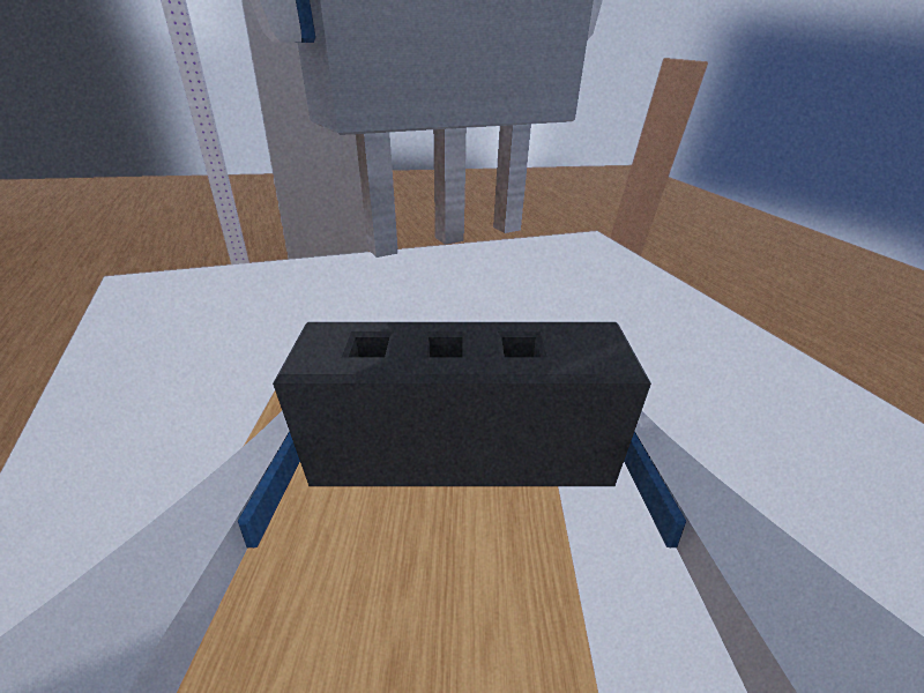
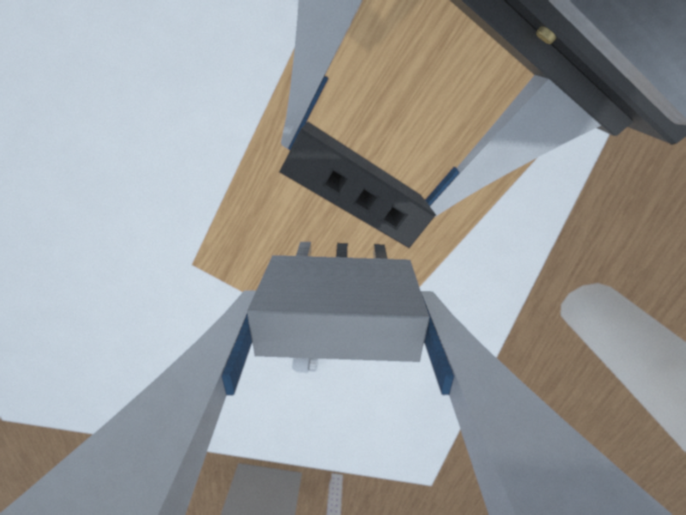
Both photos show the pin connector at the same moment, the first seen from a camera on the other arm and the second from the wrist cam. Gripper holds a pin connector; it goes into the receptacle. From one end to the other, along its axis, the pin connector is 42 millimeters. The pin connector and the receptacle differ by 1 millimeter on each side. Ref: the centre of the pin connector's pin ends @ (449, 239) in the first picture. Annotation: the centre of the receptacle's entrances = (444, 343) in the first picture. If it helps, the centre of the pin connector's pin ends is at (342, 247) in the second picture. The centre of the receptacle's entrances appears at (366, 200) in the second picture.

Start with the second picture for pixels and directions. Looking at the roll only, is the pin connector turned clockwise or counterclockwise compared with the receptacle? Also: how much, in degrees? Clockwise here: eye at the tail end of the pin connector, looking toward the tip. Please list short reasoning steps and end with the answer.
Across its tip, its midline runs from (300, 246) to (384, 249)
Matched to the receptacle, that would run from (305, 227) to (376, 267)
So it's rolled about 30° counterclockwise
=> Counterclockwise, 30°

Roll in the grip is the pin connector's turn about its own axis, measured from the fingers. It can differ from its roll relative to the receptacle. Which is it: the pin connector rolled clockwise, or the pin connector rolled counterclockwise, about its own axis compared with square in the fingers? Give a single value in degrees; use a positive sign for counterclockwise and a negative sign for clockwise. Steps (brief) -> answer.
Across its tip, its midline runs from (300, 246) to (384, 249)
Square in the fingers, that would run from (300, 246) to (384, 248)
So it's rolled about 1° clockwise
=> -1

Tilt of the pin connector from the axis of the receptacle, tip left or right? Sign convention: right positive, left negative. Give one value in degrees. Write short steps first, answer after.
Tip at (342, 247)
30 mm back along its center line: (339, 304)
If it were straight, that would be at (343, 302)
The difference has a component of 4.1 px left
At about 4.08 px/mm, that's 4.1 / 4.08 = 1.0 mm
Its tail end leans asin(1.0 / 30) = 2° that way, so its tip points right
=> 2

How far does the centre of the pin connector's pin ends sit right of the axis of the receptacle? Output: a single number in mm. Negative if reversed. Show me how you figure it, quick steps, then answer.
Tip at (342, 247), receptacle at (366, 200)
Gap along the axis ≈ 11.2 mm
Pushed straight in, it lands at (342, 233)
Its miss has a component of 27.5 px left
Scale that way ≈ 2.85 px/mm
Offset = 27.5 / 2.85 = 9.6 mm
=> -9.6

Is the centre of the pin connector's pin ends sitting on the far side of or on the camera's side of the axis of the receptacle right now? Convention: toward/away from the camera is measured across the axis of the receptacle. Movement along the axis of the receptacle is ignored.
Far side
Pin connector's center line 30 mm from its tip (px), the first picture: (450, 16)
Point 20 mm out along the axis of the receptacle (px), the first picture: (441, 218)
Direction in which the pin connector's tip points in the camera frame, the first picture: [-0.02, 0.82, 0.57]
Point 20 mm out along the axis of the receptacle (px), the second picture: (371, 222)
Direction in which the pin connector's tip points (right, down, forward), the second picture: [0.02, -0.49, 0.87]
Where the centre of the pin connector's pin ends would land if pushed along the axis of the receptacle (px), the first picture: (450, 297)

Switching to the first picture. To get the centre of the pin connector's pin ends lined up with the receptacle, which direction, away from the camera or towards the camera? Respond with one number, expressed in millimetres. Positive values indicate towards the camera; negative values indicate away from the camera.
14.8

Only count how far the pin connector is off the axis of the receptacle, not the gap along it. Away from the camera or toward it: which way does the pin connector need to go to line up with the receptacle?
toward
